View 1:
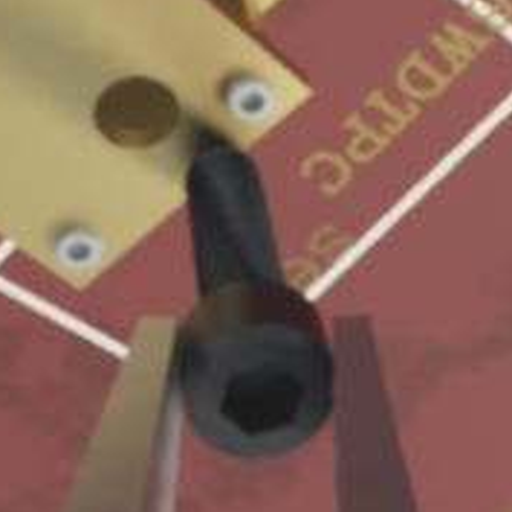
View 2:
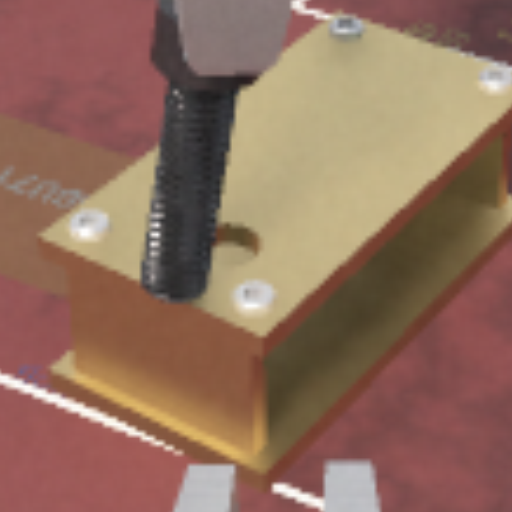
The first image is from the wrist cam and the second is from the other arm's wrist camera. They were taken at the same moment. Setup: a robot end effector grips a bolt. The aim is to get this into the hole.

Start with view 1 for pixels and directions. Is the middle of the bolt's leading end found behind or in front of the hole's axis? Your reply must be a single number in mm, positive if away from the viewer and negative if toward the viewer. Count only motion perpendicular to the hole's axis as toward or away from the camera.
10.2

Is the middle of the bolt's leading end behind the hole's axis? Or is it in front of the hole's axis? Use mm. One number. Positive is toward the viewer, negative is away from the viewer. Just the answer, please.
-10.2

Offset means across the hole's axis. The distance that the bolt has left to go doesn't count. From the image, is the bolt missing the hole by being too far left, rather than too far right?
No

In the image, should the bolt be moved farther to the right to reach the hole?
No

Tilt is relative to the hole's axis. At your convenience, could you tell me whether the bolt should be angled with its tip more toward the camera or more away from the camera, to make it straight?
Toward
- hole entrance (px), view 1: (136, 112)
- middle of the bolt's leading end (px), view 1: (222, 180)
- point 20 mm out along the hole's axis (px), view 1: (145, 212)
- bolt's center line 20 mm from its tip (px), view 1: (237, 261)
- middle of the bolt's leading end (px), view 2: (173, 283)
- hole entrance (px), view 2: (225, 245)
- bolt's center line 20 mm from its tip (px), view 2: (191, 166)
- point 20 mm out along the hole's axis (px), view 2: (223, 133)
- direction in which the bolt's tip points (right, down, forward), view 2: [-0.17, 0.87, 0.45]
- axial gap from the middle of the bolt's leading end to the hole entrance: 2.3 mm
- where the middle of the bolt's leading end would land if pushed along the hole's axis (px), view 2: (174, 296)
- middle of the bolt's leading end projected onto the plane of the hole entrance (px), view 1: (220, 169)

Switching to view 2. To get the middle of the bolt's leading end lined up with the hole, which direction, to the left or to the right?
right
